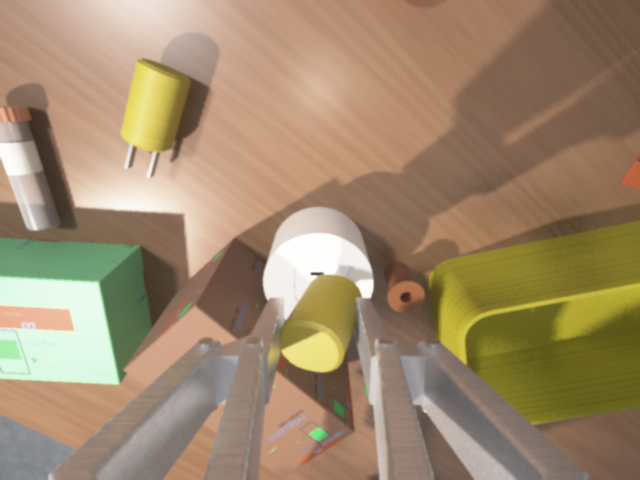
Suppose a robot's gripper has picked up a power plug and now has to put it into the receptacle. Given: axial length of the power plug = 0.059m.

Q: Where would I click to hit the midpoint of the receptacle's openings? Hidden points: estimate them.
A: [317, 283]
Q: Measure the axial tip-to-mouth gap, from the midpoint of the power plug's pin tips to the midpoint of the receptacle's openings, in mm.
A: 2.4
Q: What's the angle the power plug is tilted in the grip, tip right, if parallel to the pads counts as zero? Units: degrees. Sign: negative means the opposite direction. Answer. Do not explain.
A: 17
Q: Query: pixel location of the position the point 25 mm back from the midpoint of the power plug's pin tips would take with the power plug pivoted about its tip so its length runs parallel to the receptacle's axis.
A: [347, 303]
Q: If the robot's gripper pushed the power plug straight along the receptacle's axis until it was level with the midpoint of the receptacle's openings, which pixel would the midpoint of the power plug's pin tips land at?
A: [344, 275]
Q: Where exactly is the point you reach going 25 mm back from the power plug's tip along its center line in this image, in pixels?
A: [331, 302]
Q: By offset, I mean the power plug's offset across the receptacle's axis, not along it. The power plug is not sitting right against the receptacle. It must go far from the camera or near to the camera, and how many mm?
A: Far from the camera, by 4.6 mm.
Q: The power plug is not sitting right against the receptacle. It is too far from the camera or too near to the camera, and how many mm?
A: Too near to the camera, by 4.6 mm.
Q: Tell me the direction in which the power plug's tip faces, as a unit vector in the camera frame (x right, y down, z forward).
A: [0.30, -0.39, 0.87]
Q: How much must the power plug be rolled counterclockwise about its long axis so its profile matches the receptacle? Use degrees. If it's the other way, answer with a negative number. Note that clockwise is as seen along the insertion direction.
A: 0
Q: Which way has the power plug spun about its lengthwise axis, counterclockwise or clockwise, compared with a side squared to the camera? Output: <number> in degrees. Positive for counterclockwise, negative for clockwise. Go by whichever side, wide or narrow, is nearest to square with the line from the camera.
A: 21
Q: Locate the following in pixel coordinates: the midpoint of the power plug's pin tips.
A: [344, 277]
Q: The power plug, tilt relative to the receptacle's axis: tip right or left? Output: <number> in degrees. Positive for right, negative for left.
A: 17
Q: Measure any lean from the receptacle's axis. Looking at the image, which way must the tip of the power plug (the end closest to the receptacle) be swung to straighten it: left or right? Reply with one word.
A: left
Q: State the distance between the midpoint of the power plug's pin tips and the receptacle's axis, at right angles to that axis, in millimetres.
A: 15.7
